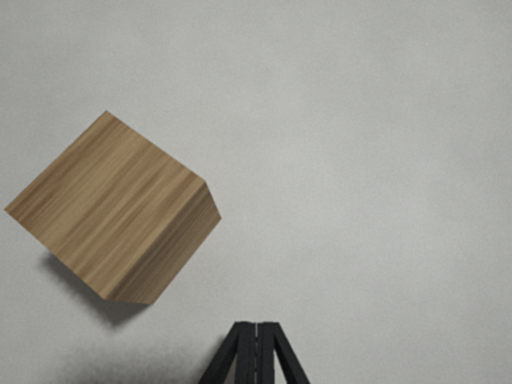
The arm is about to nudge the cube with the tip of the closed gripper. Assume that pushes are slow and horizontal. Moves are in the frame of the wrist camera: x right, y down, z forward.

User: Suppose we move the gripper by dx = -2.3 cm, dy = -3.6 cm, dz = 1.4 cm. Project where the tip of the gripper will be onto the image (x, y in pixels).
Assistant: [188, 203]

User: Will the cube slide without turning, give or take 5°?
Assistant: No

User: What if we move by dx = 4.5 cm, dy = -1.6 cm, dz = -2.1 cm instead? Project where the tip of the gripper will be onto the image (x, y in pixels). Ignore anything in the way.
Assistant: [451, 294]

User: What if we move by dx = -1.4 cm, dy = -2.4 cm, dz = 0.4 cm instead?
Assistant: [211, 243]
